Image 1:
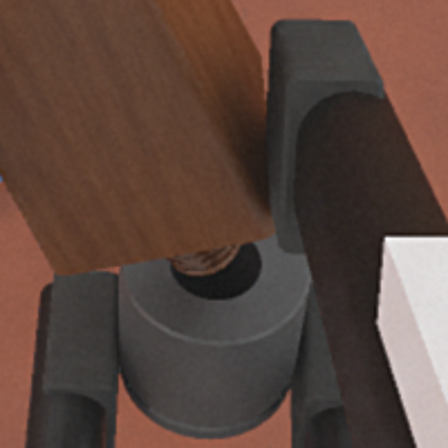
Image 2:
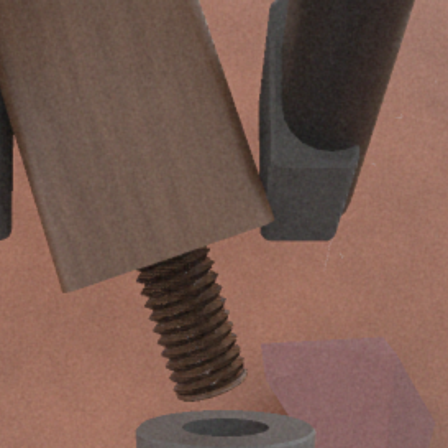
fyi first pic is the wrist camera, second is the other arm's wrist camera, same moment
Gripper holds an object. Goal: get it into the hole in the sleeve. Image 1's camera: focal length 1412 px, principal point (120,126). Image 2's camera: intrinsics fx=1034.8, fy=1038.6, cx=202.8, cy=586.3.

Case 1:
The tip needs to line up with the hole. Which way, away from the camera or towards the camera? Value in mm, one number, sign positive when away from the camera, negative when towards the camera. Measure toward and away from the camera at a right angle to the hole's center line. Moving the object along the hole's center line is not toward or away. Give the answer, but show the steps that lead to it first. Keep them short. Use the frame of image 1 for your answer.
Image 1: tip at (203,240), hole at (215,261)
Image 2: tip at (212,386), hole at (225,427)
Let g be the gap along the axis, d the offset away from image 1's camera, and s the offset to the right in image 1
s ≈ -1.7 mm
In image 1 it looks 2.4 mm out along the axis: 0.58 g + 0.81 d + 0.01 s = 2.4
In image 2 it looks 5.1 mm out along the axis: 0.98 g + 0.21 d - 0.01 s = 5.1
Solving: g = 5.4 mm, d = -0.9 mm
Final answer: 0.9
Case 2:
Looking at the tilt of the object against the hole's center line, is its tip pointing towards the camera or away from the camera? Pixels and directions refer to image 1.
Away
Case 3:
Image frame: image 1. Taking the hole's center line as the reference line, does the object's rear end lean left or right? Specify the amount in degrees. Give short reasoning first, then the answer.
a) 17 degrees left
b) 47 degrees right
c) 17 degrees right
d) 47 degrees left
Tip at (203,240)
30 mm back along its center line: (127,102)
If it were straight, that would be at (217,68)
The difference has a component of 86.4 px left
At about 9.68 px/mm, that's 86.4 / 9.68 = 8.9 mm
Its rear end leans asin(8.9 / 30) = 17° that way, so its tip points right
Final answer: a
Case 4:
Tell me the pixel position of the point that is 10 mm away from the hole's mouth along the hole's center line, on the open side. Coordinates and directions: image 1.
(220,212)
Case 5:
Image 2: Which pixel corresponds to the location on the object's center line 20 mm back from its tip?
(162,231)
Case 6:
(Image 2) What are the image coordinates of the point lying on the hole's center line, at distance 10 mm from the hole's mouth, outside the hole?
(226,349)
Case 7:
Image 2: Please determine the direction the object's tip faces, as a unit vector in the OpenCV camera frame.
[0.31, 0.84, 0.44]
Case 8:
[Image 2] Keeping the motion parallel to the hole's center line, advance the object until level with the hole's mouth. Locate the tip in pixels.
(212,428)
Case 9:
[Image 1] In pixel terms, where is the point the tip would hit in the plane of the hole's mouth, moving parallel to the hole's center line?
(201,266)
